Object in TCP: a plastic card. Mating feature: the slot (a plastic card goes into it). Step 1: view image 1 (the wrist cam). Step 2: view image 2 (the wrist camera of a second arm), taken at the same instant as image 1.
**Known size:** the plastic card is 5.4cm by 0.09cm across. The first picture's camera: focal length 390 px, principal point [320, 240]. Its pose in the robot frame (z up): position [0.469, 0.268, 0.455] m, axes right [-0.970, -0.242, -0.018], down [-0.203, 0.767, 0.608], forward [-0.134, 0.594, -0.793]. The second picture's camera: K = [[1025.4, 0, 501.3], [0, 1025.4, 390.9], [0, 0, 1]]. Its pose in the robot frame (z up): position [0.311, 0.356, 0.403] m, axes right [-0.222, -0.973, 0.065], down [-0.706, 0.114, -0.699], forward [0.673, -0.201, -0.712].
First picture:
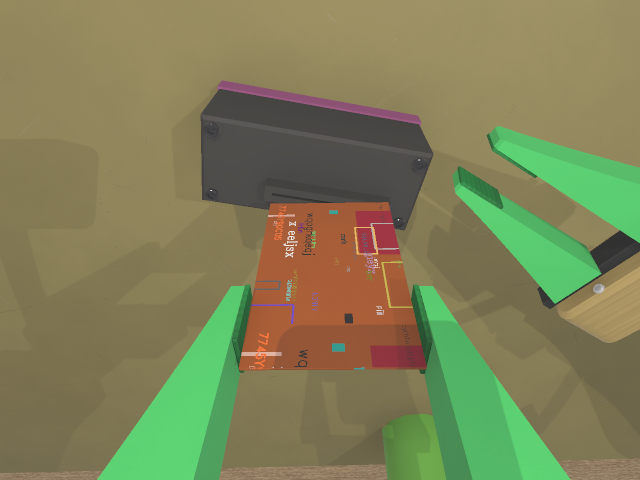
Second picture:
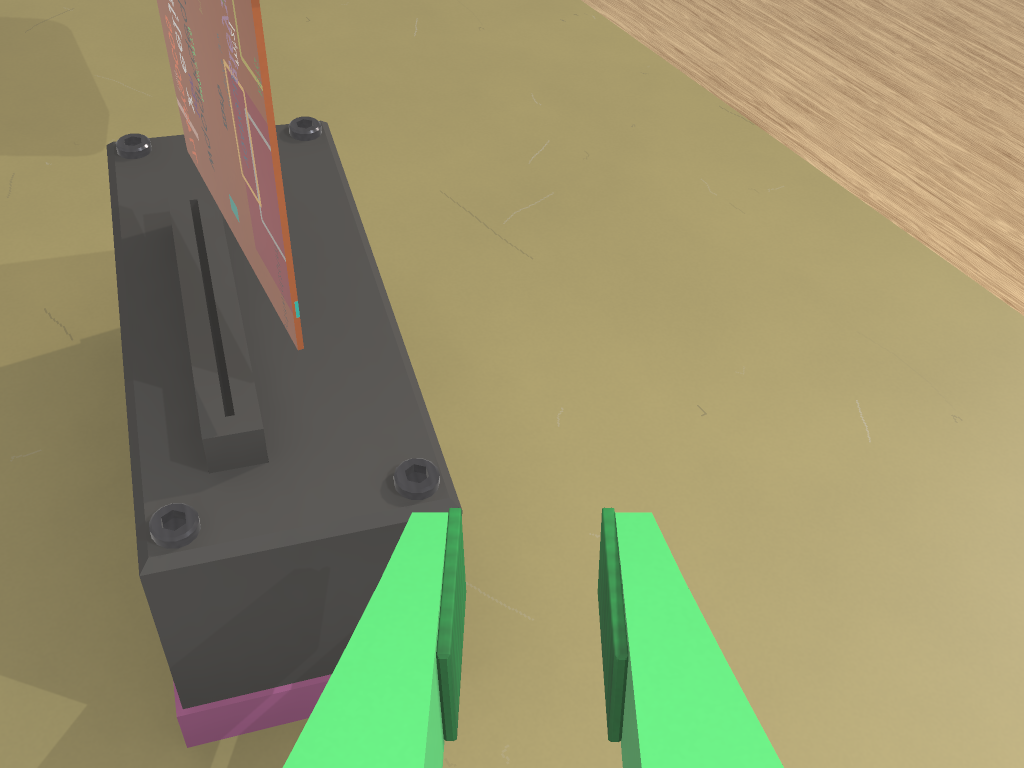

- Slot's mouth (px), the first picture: [327, 202]
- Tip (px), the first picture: [329, 203]
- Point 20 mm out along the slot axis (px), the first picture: [327, 226]
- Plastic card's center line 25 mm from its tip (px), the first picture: [329, 237]
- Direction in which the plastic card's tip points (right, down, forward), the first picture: [0.01, -0.63, 0.78]
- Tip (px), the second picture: [240, 240]
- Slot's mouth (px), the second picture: [209, 296]
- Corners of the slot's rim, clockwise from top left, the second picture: [190, 203], [197, 202], [234, 410], [224, 412]
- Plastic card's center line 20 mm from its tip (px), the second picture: [220, 129]
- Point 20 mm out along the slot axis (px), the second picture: [191, 192]
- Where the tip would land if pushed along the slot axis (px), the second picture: [247, 290]
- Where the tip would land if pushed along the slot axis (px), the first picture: [329, 192]

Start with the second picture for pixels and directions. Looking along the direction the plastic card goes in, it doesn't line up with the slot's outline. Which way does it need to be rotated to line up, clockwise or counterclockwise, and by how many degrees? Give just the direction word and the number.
clockwise 10.9

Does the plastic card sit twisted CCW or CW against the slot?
It sits twisted 10.9° CCW.

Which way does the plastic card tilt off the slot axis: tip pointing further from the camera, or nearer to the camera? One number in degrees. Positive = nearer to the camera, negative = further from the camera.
-0.8

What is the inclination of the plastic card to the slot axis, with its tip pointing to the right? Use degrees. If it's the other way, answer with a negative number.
1.2

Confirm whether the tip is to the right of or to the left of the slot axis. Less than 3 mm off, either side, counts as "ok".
Right

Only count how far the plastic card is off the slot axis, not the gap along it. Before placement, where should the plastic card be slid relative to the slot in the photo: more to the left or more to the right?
It should be slid more to the left.
